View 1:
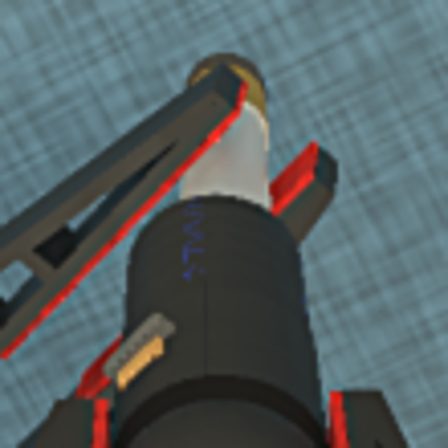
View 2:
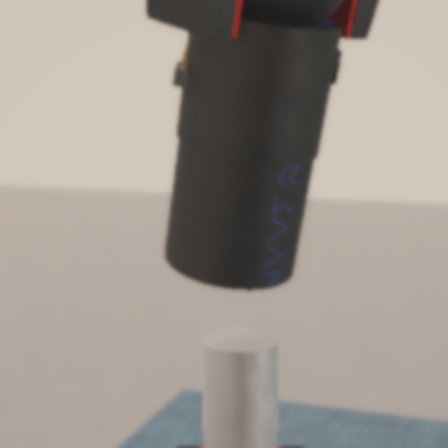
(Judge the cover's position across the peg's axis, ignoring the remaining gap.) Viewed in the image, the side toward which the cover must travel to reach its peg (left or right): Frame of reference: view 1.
Right

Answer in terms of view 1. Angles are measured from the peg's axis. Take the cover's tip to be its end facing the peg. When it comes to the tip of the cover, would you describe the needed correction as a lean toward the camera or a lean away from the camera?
Away

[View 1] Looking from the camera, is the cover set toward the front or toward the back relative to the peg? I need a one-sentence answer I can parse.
It is set toward the front.

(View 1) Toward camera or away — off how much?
1 mm toward the camera.
